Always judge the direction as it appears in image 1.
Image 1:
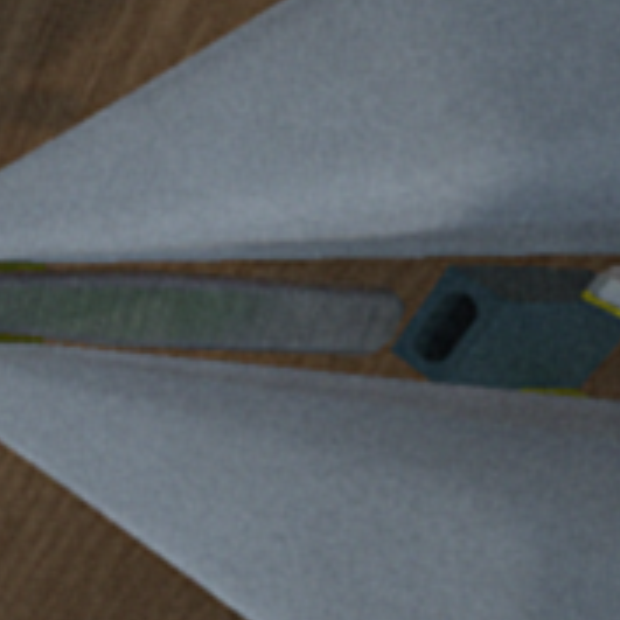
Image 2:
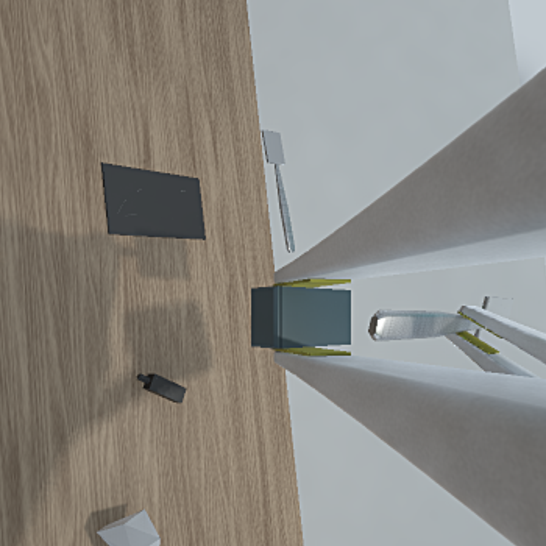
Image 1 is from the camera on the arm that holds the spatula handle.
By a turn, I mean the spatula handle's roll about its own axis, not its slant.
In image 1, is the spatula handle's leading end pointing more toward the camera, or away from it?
Away
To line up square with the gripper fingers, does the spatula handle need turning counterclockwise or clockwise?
Counterclockwise
